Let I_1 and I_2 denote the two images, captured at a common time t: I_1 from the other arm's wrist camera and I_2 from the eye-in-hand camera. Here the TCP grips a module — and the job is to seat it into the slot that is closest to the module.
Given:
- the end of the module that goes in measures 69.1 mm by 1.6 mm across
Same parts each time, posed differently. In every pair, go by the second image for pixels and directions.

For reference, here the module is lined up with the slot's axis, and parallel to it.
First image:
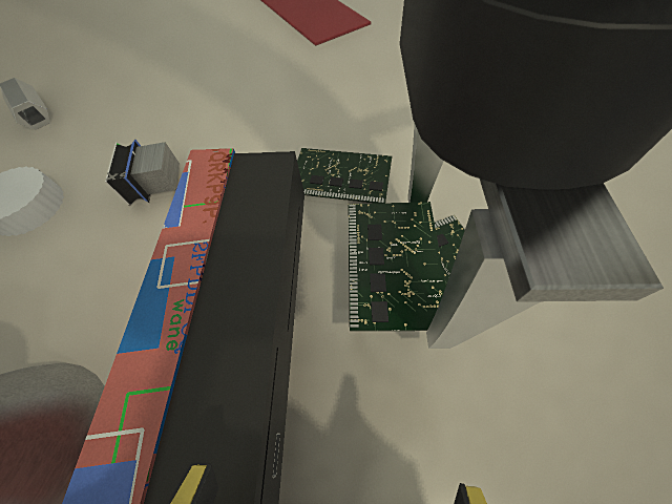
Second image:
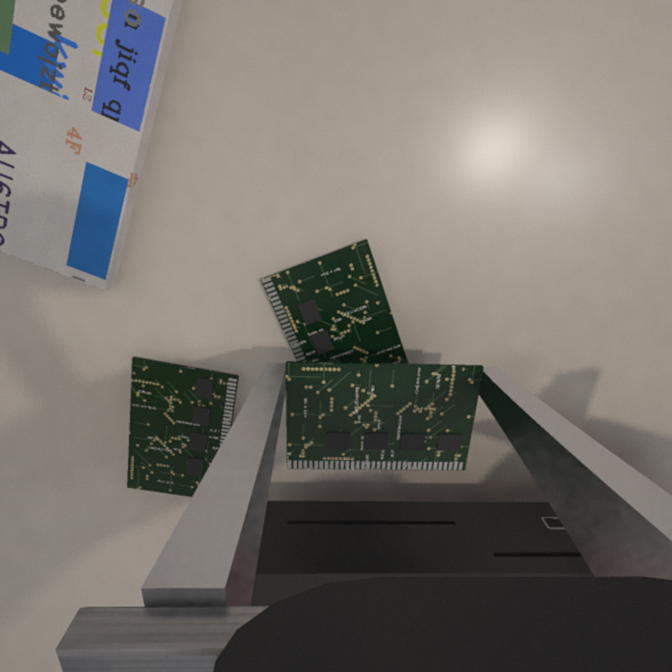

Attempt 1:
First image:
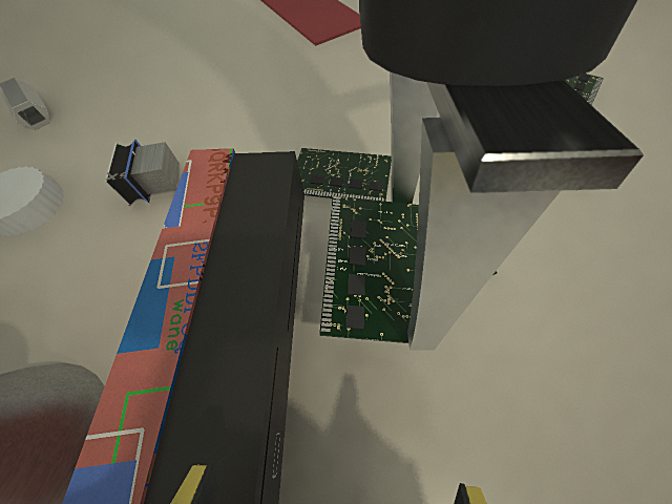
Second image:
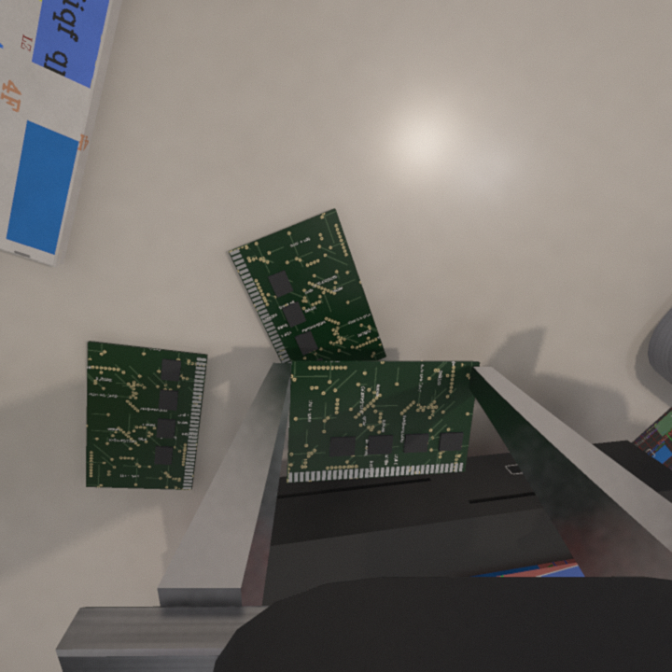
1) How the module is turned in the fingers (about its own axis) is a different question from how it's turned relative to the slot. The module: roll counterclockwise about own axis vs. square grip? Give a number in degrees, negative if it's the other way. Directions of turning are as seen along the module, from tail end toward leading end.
+10
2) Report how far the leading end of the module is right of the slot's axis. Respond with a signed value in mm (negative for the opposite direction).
+10.0
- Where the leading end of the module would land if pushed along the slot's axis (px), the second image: (376,513)
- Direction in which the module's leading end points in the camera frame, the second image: [-0.06, 0.98, 0.20]

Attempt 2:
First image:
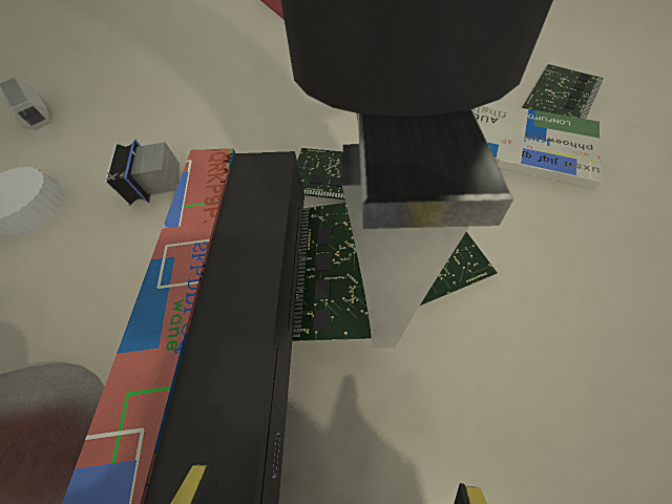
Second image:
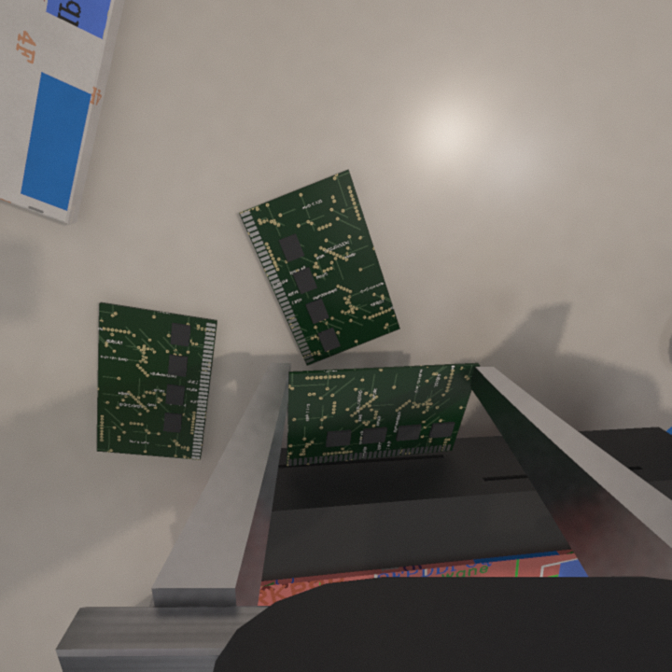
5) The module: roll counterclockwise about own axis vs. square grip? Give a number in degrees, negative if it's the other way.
+9
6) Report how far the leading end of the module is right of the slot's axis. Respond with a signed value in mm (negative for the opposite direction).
+4.0
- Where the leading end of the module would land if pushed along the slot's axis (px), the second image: (372,461)
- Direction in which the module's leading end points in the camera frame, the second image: [-0.08, 0.85, 0.52]
